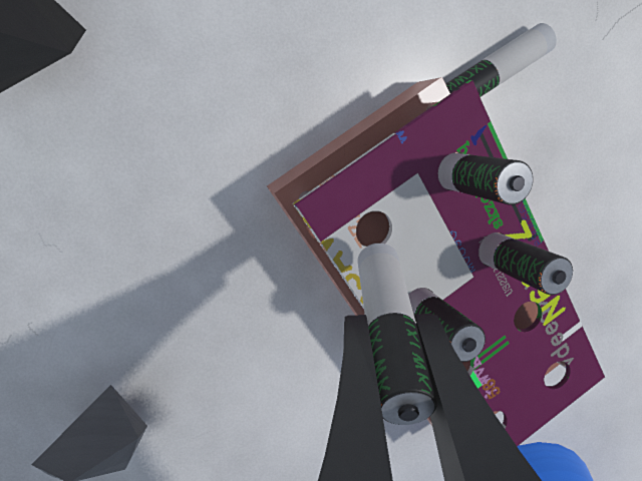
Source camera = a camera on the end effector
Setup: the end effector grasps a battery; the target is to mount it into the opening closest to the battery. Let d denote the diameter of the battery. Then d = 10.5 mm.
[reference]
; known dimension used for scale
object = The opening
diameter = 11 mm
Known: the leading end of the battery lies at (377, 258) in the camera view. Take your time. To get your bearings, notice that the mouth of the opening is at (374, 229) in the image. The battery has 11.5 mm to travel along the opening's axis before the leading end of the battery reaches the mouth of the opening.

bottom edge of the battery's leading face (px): (376, 273)
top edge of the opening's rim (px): (374, 210)
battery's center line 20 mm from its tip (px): (388, 313)
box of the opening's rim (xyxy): [355, 210, 392, 248]
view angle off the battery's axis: 38°
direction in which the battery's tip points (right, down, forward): [-0.02, -0.57, 0.82]
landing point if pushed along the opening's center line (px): (362, 247)
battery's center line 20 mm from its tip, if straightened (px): (412, 285)
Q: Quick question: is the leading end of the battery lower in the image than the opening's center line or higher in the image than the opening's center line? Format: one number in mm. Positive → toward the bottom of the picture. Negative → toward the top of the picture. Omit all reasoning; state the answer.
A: 4.9
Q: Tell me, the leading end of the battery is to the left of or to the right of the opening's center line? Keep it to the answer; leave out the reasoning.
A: left
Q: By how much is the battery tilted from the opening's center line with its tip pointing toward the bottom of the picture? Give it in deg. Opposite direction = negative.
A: -20
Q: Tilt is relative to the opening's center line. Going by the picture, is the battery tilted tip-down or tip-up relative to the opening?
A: tip-up
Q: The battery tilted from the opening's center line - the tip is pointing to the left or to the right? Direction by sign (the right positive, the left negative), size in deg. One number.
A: 13
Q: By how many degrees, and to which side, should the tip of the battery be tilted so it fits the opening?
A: 13° to the left
